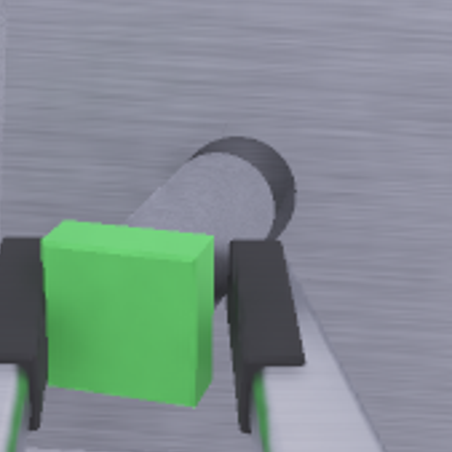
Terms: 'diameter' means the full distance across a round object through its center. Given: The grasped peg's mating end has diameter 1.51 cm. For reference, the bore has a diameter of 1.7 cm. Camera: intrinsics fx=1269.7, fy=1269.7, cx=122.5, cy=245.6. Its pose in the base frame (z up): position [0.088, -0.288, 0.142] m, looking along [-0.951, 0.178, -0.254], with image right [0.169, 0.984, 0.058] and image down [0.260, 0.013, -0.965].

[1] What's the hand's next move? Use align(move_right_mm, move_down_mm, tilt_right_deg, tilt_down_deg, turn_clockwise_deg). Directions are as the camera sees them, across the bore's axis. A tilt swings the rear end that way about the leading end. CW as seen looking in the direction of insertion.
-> align(2.5, -0.3, 19, -5, 0)
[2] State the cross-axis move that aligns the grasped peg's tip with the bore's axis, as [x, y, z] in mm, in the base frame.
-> [0.4, 2.4, 0.5]
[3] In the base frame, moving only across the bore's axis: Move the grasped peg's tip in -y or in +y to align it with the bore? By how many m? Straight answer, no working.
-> 0.0024 m +y
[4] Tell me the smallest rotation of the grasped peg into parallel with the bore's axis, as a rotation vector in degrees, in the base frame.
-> [-1, -6, 18]
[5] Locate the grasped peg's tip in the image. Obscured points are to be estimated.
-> [220, 206]
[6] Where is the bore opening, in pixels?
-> [235, 196]
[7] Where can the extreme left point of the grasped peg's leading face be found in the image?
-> [167, 200]
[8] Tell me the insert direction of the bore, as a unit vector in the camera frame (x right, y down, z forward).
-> [0.00, -0.25, 0.97]
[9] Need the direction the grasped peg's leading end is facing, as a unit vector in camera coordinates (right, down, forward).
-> [0.33, -0.33, 0.89]
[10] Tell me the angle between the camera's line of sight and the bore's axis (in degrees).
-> 13
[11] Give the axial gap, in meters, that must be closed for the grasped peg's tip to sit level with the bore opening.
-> Can't tell exactly from nearly end-on: roughly 0.0000 to 0.0080 m. A look from the side would settle it.
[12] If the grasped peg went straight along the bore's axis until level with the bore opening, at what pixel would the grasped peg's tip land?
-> [217, 198]
